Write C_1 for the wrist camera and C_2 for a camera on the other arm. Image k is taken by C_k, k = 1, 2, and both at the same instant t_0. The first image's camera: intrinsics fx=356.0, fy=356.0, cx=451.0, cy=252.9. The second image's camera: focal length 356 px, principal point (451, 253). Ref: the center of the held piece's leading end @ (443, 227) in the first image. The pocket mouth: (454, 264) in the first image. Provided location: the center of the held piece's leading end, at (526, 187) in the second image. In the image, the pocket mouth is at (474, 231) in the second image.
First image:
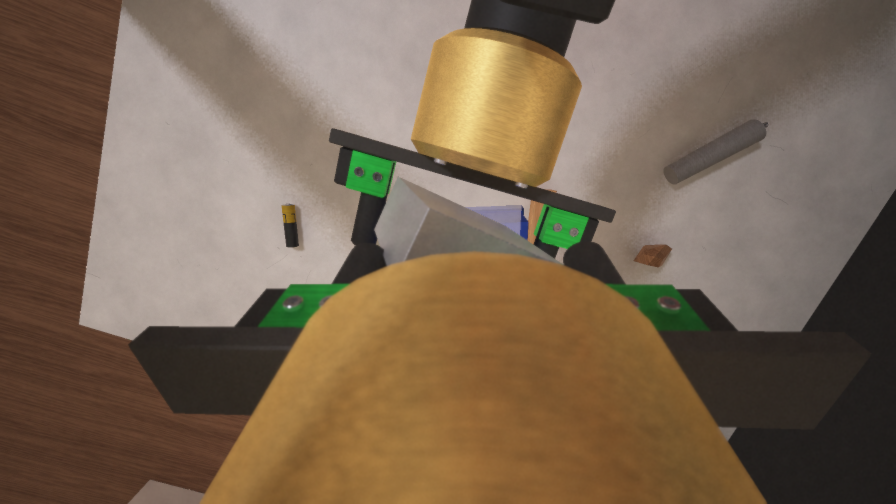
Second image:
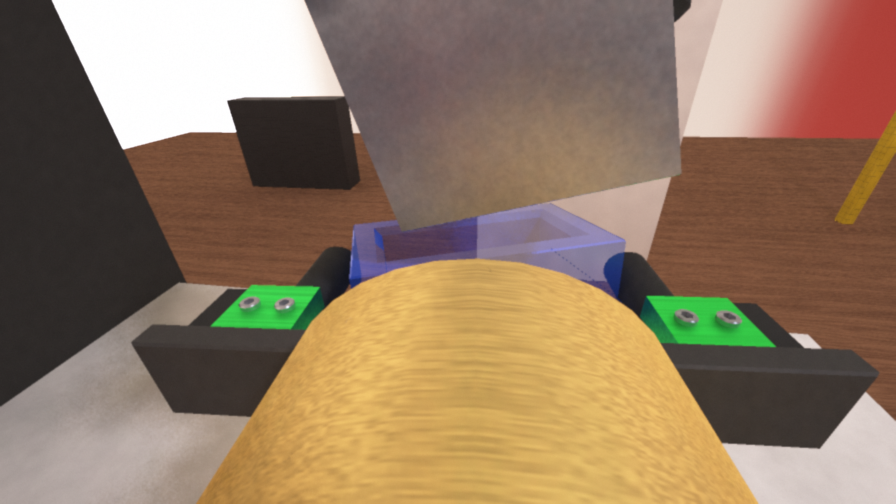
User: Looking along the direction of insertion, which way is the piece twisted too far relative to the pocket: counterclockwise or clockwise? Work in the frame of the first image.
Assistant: clockwise

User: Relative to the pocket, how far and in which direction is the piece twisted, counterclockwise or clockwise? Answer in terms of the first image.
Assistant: It's twisted 29° clockwise.

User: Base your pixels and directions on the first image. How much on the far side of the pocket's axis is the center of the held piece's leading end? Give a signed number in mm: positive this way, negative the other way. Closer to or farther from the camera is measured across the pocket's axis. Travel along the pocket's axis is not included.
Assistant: -23.1

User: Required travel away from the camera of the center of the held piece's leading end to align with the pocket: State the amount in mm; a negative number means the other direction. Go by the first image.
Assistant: +23.1

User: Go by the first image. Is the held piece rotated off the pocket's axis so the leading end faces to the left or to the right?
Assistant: Left

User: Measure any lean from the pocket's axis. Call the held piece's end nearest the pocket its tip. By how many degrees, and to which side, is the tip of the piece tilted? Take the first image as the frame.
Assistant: 16° to the left

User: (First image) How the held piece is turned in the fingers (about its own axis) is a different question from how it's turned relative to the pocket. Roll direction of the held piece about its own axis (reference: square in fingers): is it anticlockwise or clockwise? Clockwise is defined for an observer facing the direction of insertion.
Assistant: Clockwise
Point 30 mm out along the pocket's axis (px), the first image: (457, 297)
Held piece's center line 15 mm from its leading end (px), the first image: (455, 240)
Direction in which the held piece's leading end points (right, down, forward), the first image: [-0.30, -0.36, 0.89]
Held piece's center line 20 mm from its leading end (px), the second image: (500, 80)
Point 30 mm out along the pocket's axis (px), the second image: (471, 112)
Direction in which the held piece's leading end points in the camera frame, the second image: [0.31, 0.85, 0.41]
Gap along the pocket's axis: 16.1 mm
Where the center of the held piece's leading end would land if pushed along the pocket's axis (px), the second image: (523, 261)
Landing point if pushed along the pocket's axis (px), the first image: (443, 215)

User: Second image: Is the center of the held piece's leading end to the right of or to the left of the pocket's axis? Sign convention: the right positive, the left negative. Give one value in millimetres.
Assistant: +11.8
